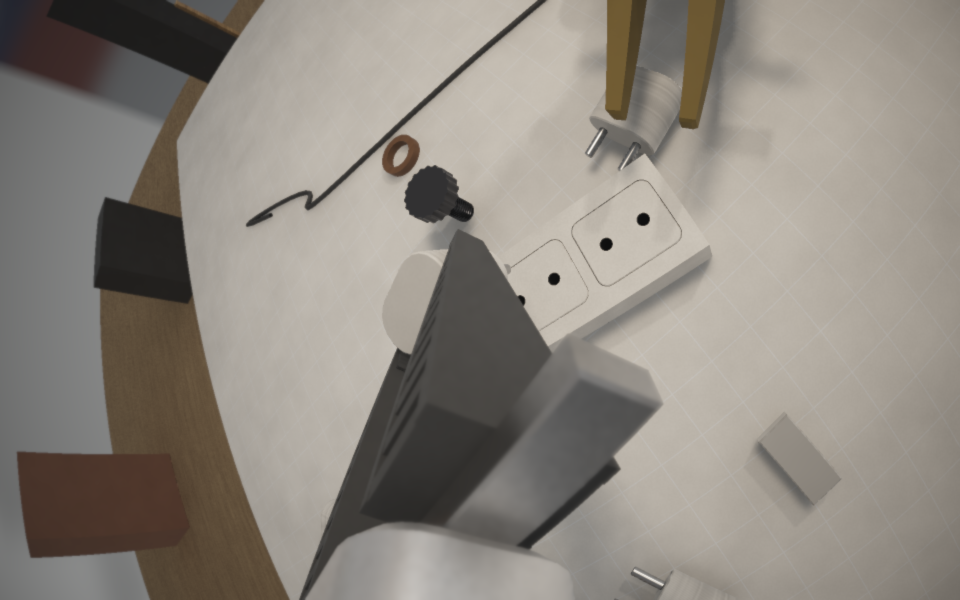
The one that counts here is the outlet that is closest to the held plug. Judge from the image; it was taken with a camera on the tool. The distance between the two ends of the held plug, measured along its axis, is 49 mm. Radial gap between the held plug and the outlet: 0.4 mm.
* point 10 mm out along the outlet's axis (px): (526, 286)
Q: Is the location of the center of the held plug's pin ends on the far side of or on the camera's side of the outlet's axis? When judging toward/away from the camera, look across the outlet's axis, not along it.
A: far side
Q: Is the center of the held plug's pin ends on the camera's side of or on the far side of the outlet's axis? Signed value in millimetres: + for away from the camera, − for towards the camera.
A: +6
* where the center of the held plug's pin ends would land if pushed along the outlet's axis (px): (521, 296)
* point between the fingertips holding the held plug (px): (439, 292)
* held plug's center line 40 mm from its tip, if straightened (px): (434, 267)
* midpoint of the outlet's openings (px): (536, 290)
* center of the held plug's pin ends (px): (495, 287)
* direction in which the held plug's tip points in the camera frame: [0.56, -0.13, 0.82]
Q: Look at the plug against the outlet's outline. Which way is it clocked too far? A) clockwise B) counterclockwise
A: B
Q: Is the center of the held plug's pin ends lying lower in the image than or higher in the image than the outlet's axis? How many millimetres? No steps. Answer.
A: lower, 5 mm
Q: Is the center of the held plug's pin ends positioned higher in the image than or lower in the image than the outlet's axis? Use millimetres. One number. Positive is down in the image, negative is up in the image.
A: +5
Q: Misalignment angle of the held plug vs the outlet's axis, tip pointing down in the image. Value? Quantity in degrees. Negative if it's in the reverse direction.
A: -16
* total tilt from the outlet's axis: 16°
